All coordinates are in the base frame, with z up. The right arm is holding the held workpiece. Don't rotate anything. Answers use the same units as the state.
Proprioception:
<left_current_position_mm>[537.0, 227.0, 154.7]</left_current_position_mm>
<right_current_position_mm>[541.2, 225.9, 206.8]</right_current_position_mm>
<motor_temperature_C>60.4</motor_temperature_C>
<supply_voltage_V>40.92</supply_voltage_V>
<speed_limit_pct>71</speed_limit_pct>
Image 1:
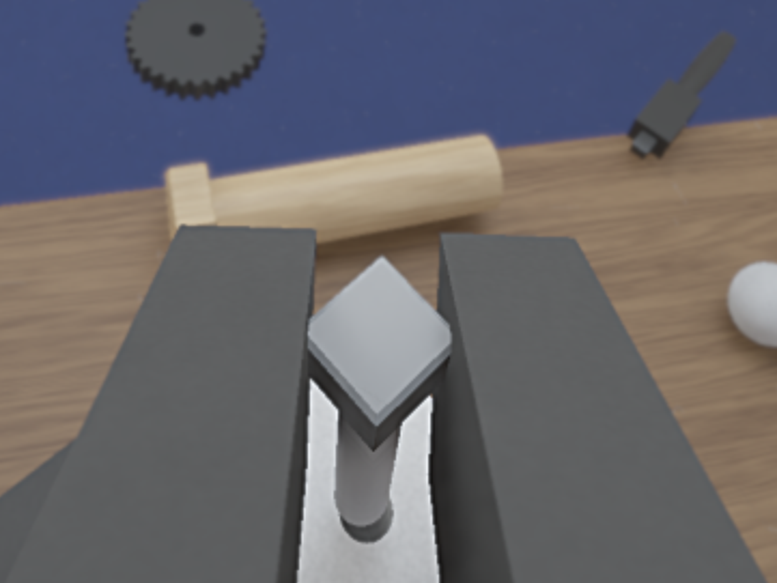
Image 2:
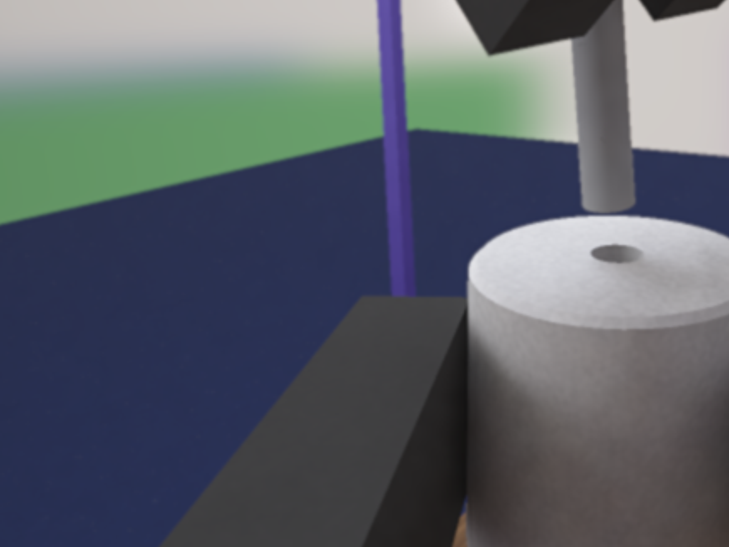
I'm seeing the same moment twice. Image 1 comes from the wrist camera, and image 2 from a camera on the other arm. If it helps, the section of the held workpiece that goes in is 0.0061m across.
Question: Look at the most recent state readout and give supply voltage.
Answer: 40.92 V

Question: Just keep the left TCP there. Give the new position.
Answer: [537.0, 227.0, 154.7]
